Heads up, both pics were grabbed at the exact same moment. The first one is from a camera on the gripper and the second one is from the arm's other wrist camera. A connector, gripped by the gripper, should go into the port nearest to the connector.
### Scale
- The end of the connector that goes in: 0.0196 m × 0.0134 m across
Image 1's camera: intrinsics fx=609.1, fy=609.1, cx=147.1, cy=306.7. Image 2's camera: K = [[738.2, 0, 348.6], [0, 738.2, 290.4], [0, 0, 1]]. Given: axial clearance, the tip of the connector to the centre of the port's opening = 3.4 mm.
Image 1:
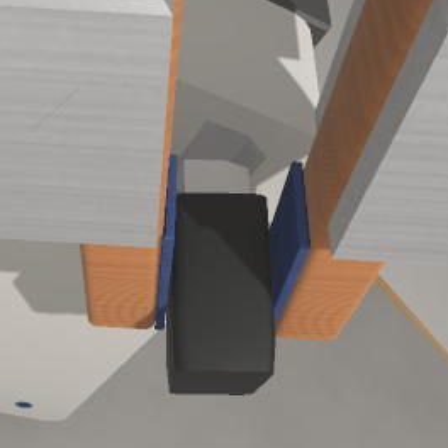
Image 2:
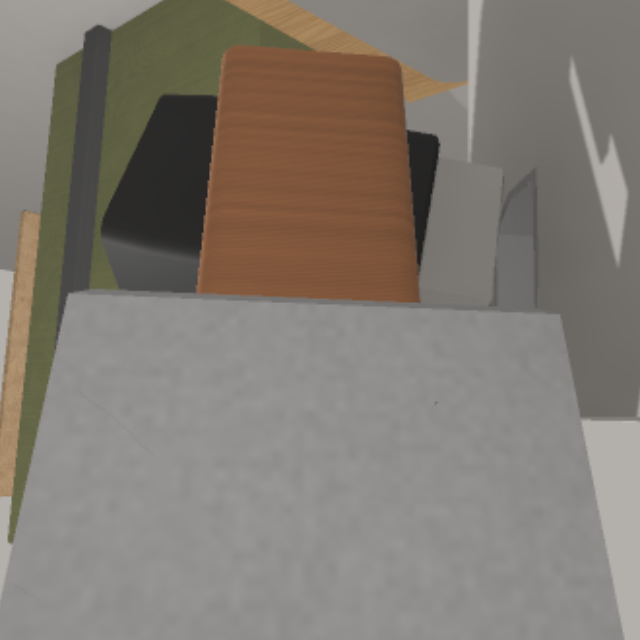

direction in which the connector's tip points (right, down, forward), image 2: [0.98, 0.19, -0.05]
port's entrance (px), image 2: (514,275)
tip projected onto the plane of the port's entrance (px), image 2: (514,265)
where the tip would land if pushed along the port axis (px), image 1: (211,171)
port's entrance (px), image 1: (214,168)
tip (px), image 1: (211,184)

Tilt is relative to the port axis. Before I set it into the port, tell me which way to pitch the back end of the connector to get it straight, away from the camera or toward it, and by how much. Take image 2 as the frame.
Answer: Toward the camera by 9.1°

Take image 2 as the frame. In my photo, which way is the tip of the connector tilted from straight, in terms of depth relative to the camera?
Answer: Toward the camera

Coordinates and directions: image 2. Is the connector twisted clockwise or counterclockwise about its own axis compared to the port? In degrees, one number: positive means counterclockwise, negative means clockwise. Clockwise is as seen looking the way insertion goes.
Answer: 22.5
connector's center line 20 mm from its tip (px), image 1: (214,270)

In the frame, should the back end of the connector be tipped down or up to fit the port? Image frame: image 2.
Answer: down

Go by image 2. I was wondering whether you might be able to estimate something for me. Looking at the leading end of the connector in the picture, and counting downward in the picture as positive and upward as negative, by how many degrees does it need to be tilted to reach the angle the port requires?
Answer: -7.8°
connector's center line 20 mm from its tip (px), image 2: (327,234)
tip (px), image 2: (487,264)
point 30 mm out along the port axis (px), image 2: (269,263)
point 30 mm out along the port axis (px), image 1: (214,286)
